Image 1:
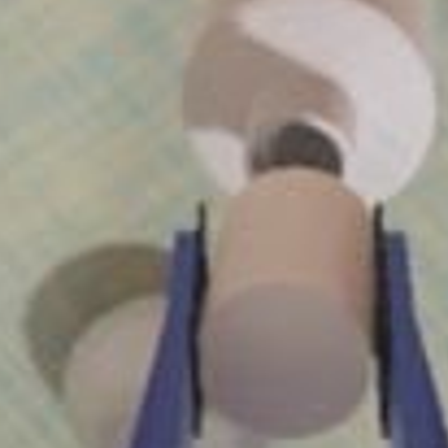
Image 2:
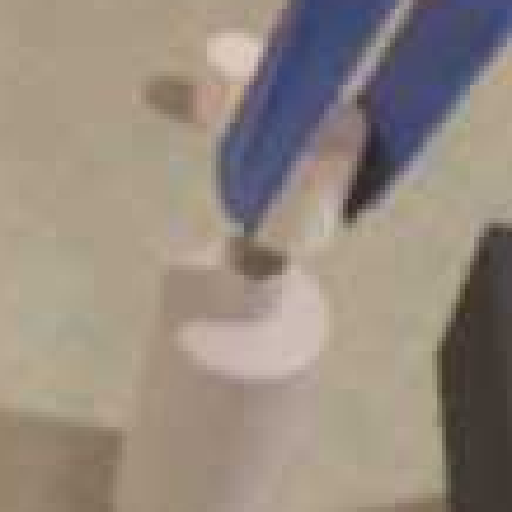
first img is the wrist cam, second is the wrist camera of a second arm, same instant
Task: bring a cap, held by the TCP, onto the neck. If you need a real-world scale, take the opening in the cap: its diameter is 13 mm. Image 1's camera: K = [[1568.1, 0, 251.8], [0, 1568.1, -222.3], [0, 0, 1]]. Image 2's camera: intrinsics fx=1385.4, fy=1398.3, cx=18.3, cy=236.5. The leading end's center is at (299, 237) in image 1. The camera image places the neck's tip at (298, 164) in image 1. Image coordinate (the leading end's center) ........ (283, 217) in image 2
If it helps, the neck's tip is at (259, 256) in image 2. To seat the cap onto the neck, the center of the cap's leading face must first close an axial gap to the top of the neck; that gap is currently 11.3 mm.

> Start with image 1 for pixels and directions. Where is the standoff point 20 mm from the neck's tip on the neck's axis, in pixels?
(283, 266)
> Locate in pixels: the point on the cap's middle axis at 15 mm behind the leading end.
(287, 323)
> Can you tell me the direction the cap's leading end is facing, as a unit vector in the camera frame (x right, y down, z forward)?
[0.10, -0.26, 0.96]
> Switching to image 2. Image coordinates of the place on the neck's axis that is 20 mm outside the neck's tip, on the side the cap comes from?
(285, 170)
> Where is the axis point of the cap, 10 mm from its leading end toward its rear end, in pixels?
(297, 172)
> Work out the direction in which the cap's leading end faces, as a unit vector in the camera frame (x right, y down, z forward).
[-0.07, 0.67, 0.74]
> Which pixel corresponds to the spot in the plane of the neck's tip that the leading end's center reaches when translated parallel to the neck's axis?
(269, 264)
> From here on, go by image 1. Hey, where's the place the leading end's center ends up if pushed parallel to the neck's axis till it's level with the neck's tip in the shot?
(306, 181)
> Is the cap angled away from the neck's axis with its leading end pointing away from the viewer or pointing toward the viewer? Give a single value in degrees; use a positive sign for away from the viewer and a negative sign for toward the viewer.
0
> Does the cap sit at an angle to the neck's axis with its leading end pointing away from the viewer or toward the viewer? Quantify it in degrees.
0°
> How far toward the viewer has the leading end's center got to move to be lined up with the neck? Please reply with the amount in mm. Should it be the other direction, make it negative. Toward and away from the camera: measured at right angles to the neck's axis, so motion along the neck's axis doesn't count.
+1.9
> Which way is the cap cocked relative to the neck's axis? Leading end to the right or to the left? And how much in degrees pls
0°
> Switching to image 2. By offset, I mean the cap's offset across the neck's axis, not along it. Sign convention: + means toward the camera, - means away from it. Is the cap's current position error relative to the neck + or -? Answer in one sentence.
The error is +.
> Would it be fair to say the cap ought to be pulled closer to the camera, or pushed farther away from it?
pushed
